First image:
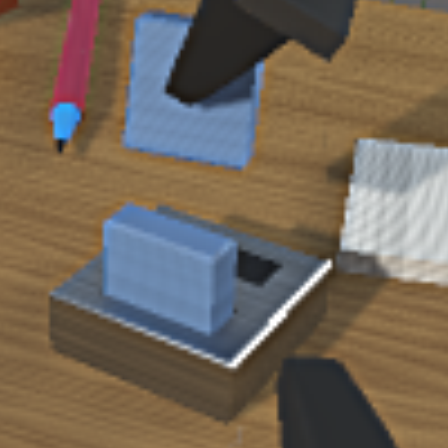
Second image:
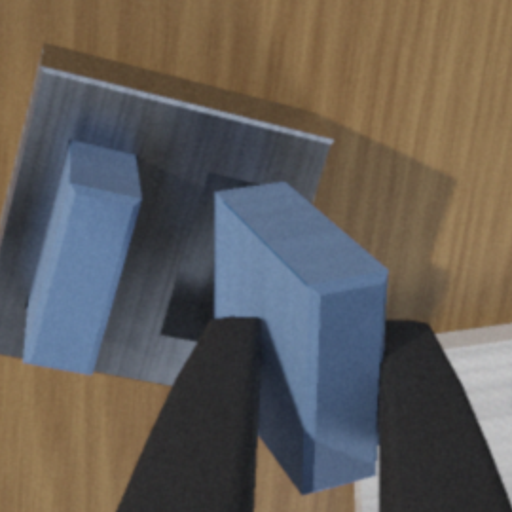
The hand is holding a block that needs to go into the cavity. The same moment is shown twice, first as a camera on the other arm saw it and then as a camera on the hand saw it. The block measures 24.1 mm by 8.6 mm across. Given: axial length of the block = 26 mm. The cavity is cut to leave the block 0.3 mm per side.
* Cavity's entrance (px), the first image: x=217, y=255
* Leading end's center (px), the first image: x=187, y=155
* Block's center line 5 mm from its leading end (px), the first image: x=190, y=130
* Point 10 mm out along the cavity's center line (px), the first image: x=219, y=213
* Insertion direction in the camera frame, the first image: [0.07, 0.85, 0.52]
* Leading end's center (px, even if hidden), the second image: x=246, y=278
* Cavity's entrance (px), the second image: x=215, y=262
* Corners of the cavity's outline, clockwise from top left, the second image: x=208, y=172, x=273, y=187, x=223, y=347, x=159, y=335
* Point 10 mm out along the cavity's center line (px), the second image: x=224, y=293
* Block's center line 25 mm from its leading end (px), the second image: x=341, y=382
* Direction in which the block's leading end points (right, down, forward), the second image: [-0.42, -0.35, 0.84]
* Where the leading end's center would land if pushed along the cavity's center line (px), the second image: x=225, y=213
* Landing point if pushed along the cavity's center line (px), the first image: x=185, y=246
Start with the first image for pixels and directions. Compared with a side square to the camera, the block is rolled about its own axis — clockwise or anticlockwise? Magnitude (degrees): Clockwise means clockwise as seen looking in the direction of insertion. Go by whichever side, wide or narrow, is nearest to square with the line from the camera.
Clockwise, 11.8°
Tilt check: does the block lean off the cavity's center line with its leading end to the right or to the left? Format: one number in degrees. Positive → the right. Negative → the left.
-5.2
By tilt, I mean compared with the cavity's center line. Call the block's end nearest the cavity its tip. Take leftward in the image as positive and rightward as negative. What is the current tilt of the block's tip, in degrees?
5.2°
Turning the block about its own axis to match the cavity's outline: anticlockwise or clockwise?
Clockwise
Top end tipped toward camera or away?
away
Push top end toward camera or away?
toward
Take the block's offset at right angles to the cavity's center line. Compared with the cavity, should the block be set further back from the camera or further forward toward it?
Further forward
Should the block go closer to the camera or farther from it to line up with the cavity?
Closer
